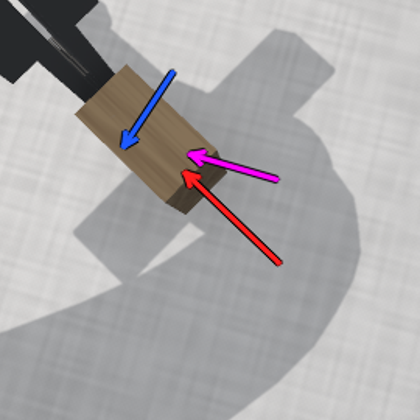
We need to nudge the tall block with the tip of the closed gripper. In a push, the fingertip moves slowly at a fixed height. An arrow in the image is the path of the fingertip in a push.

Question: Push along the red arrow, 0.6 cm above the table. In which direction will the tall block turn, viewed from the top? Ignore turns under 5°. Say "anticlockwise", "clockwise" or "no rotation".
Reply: no rotation
